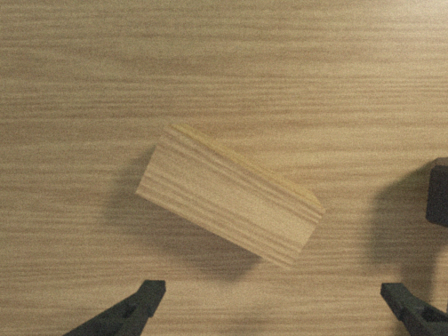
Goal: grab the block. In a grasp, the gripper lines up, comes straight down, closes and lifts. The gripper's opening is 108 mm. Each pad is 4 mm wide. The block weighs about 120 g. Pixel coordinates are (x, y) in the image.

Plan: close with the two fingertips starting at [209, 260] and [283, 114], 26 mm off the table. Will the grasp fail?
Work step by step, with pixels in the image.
Way in: clear.
The fingers overlap it by 20 mm from their tips.
Width at the pads: 43 mm
Once gripped, the pads press on it head-on.
Weight: about 120 g
Center of mass: [234, 192], 6 mm horizontally from the middle of where it's gripped
The pads can hold that.
Answer: No.
